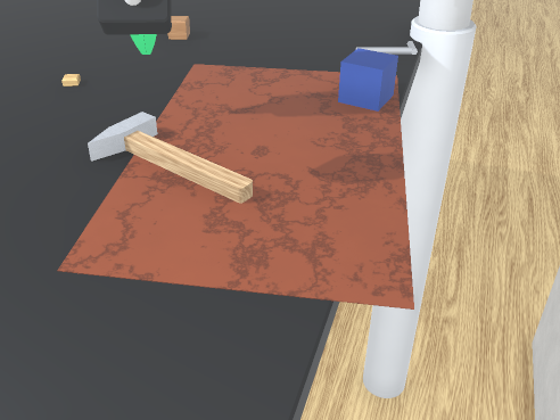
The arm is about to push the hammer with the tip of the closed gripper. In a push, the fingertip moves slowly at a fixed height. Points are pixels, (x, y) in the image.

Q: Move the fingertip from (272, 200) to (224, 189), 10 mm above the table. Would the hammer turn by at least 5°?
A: No.
